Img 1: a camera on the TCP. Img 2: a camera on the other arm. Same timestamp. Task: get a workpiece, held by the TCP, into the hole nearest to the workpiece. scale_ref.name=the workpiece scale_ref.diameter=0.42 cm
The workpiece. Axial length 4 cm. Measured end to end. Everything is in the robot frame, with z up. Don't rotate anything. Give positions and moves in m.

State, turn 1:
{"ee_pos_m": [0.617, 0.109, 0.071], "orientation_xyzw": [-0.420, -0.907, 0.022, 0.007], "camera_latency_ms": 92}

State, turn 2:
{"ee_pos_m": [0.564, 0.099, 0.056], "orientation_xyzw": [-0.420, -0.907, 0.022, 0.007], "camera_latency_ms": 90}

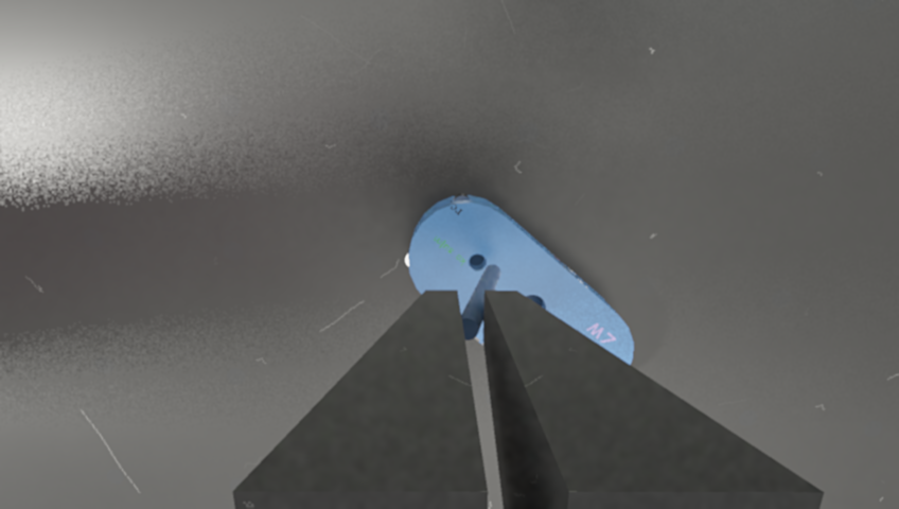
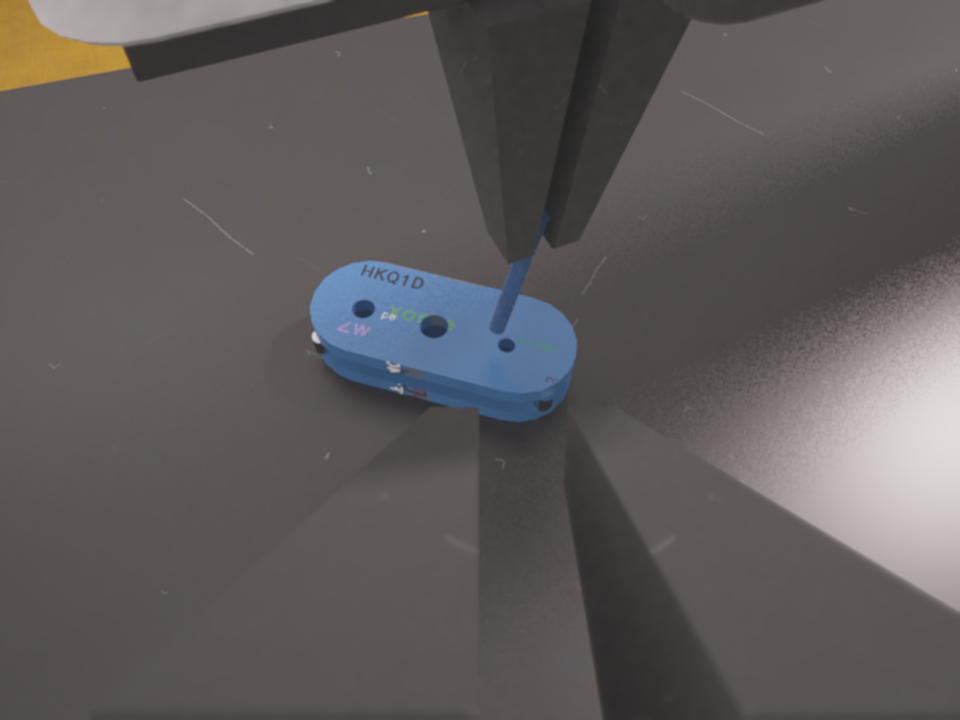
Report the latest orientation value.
[-0.420, -0.907, 0.022, 0.007]
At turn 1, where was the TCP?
[0.617, 0.109, 0.071]
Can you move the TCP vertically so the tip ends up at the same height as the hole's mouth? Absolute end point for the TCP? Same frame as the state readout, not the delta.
[0.564, 0.099, 0.047]
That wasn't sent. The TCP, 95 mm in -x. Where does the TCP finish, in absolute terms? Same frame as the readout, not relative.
[0.469, 0.099, 0.056]
